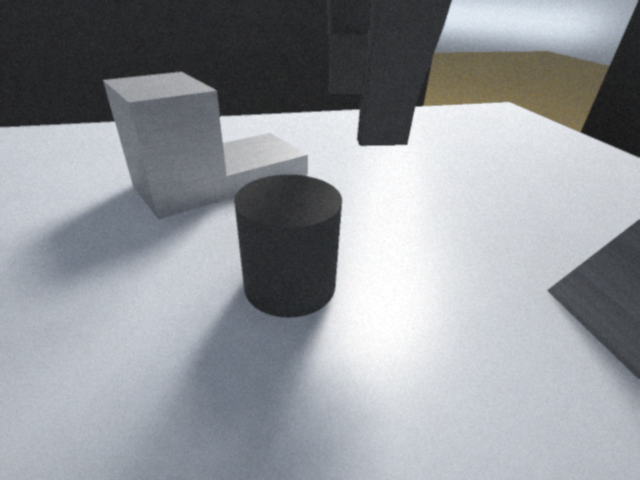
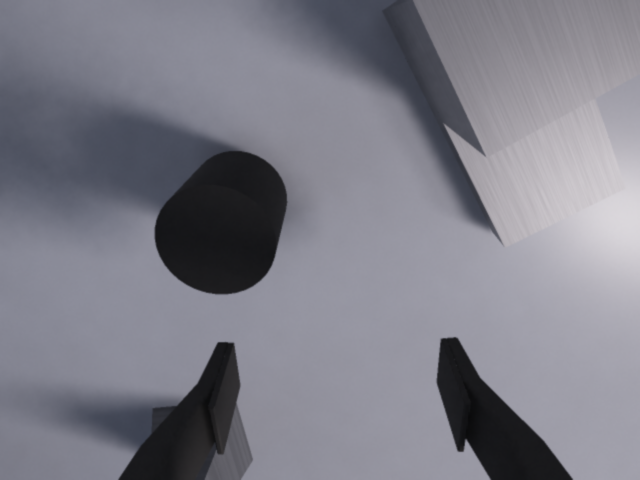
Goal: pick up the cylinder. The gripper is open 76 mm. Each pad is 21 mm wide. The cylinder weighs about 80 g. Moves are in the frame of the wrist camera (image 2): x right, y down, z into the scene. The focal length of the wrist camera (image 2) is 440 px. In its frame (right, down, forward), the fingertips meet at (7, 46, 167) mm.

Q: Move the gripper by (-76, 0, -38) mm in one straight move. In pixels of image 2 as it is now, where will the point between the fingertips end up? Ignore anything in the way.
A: (82, 396)

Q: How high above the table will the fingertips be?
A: 108 mm

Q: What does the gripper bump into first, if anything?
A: Nothing

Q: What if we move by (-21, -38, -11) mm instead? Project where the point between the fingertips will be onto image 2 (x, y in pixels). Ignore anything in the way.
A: (279, 263)

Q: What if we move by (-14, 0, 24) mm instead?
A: (302, 347)

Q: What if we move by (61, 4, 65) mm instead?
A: (447, 336)
